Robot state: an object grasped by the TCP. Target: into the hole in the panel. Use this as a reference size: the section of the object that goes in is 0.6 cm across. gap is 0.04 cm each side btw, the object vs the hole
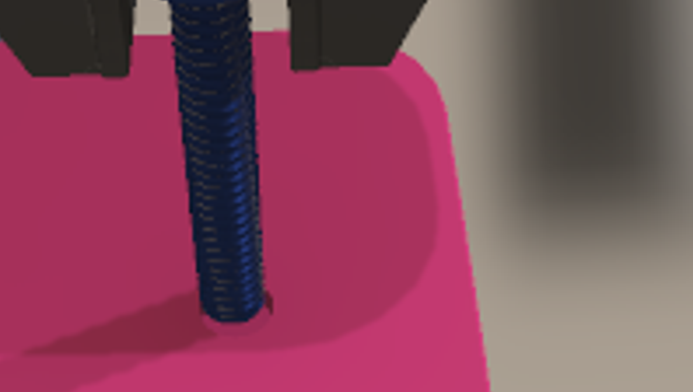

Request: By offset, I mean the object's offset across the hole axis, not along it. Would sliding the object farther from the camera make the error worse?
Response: Yes

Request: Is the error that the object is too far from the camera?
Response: Yes
